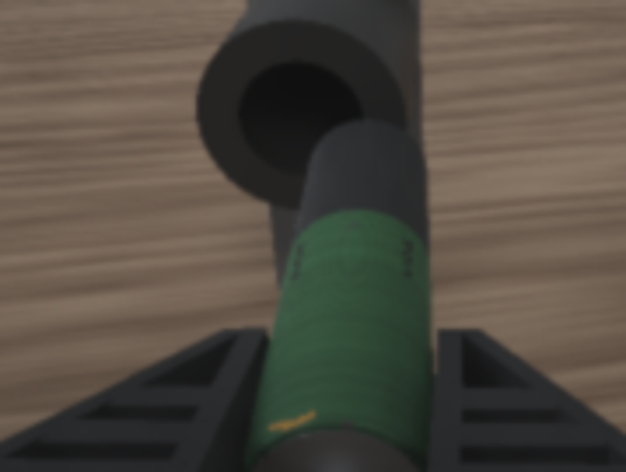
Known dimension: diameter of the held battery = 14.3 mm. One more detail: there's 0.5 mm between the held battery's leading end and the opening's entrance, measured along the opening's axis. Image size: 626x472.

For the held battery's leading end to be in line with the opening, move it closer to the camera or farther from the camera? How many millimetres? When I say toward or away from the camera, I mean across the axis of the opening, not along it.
3.8 mm closer
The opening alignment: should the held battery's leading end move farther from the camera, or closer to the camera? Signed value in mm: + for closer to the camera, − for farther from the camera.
+3.8
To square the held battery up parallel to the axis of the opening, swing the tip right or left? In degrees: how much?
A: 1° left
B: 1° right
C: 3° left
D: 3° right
D
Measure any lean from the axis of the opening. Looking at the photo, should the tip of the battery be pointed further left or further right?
It should be pointed further right.
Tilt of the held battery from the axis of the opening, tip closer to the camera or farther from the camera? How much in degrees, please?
1° farther
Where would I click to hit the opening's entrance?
[301, 120]
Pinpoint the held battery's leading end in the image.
[369, 171]
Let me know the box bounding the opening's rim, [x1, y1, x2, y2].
[238, 62, 363, 174]
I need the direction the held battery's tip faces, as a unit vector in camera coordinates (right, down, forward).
[-0.03, -0.42, 0.91]
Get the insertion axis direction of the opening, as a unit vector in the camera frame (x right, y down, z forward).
[0.02, -0.43, 0.90]
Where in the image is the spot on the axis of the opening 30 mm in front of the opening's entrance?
[244, 262]
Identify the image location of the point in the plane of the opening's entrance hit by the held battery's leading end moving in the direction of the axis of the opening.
[369, 169]
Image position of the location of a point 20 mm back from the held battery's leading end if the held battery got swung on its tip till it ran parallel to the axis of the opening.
[349, 264]
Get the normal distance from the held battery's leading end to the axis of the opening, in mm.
10.3
